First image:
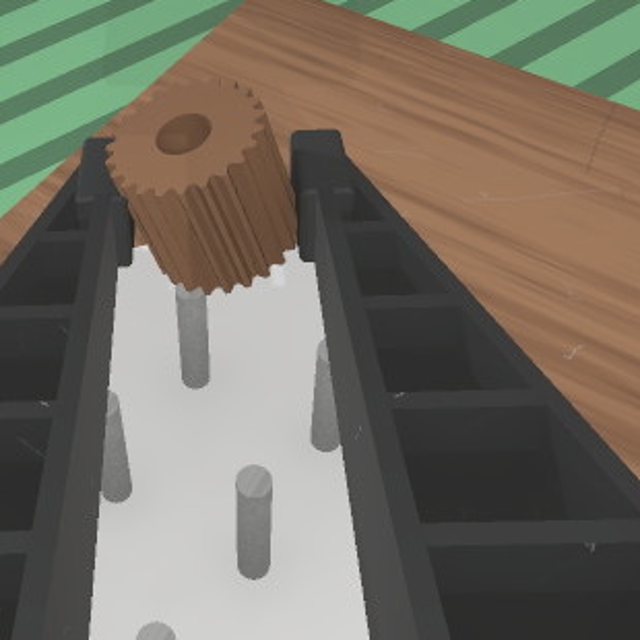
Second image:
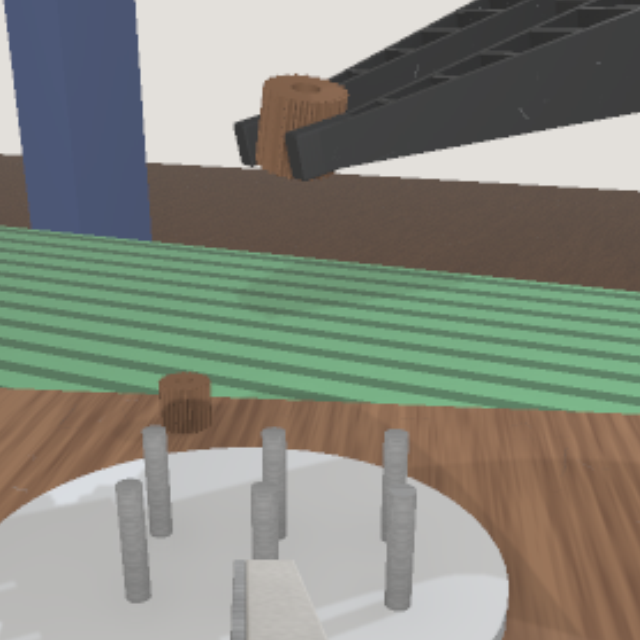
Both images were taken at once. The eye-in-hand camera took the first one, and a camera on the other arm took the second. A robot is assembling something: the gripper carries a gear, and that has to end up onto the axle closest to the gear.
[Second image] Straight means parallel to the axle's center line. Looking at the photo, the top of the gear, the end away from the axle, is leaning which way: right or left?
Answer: right
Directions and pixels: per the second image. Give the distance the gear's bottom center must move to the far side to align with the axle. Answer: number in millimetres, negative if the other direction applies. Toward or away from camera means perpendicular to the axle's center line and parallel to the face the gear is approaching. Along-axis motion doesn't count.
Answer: 1.3
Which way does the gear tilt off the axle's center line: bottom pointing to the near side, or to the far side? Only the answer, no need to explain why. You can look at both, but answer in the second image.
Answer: far side
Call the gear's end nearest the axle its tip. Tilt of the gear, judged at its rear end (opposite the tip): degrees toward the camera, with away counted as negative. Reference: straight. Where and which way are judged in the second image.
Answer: 14°
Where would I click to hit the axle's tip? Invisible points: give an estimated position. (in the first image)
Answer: (254, 481)
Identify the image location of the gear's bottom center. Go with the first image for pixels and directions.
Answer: (227, 233)
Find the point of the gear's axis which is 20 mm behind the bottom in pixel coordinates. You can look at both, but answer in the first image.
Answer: (186, 140)
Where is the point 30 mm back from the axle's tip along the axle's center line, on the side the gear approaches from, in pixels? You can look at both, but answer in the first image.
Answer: (254, 400)
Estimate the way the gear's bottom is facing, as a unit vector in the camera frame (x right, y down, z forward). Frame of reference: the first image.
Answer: [0.32, 0.67, 0.67]
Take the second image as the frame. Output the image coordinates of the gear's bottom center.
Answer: (295, 164)
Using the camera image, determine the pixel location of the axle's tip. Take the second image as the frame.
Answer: (273, 431)
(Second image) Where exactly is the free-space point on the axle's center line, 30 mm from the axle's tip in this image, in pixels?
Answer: (272, 343)
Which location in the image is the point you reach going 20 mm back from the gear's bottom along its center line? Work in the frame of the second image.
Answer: (305, 93)
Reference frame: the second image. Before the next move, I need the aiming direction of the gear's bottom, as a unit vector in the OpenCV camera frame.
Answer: [-0.10, 0.78, 0.62]
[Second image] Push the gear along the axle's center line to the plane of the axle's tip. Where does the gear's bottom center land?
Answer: (297, 433)
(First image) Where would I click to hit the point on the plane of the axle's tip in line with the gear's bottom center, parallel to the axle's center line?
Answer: (233, 508)
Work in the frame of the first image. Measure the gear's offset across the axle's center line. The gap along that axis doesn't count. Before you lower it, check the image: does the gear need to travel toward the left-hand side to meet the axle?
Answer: No
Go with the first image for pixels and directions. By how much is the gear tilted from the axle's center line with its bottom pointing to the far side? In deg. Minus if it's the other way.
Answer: 1
